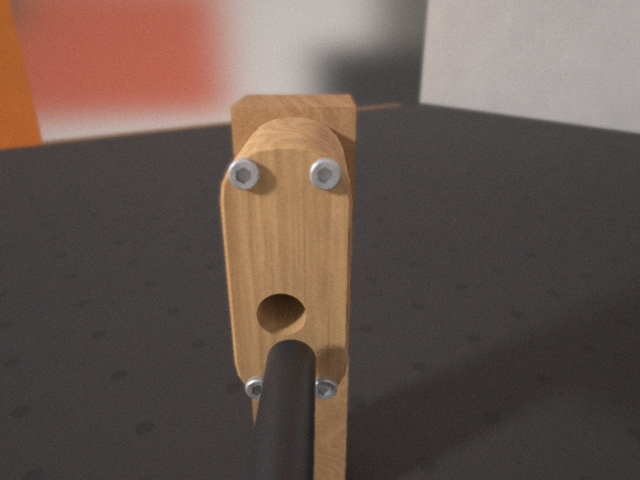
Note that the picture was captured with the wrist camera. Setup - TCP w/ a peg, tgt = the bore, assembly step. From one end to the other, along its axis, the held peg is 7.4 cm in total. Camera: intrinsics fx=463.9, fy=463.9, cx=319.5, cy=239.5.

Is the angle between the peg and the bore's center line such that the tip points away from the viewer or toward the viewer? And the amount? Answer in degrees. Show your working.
If it were straight, the peg would be seen about 38° from end-on
It's seen about 36° from end-on
Its rear end leans 38 - 36 = 2° toward the viewer, so its tip points away from the viewer
So: away, 2°
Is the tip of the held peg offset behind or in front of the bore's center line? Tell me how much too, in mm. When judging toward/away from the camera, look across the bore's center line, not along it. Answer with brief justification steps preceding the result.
Tip at [291, 360], bore at [281, 315]
Gap along the axis ≈ 5.2 mm
Pushed straight in, it lands at [292, 345]
Its miss has a component of 29.5 px away from the viewer
Scale that way ≈ 3.7 px/mm
Offset = 29.5 / 3.7 = 8.0 mm
So: behind, 8.0 mm
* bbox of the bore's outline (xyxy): [256, 293, 306, 335]
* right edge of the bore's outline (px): [306, 317]
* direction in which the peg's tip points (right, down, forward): [0.00, -0.36, 0.93]
